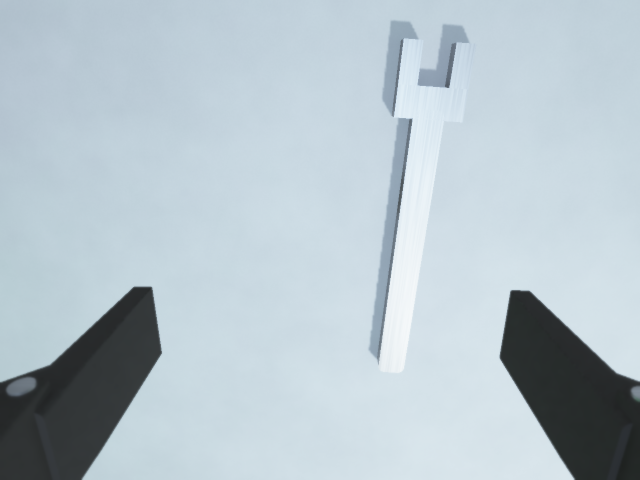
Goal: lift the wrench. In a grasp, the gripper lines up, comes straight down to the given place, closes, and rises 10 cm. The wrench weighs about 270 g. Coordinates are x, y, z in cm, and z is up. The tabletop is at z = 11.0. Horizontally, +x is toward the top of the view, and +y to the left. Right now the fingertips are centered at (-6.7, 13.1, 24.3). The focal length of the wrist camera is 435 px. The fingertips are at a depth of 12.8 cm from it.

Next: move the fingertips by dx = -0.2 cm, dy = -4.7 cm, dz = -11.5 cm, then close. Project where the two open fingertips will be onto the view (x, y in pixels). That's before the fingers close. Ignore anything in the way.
(322, 216) and (512, 217)

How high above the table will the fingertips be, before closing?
1.8 cm

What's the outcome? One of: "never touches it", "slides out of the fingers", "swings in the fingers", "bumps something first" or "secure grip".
never touches it

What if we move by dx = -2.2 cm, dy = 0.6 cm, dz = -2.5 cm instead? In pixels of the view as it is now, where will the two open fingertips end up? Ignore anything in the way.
(173, 337) and (453, 341)

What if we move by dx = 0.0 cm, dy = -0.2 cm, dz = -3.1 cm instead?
(195, 277) and (478, 280)

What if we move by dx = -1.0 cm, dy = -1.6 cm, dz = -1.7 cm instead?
(225, 320) and (529, 324)
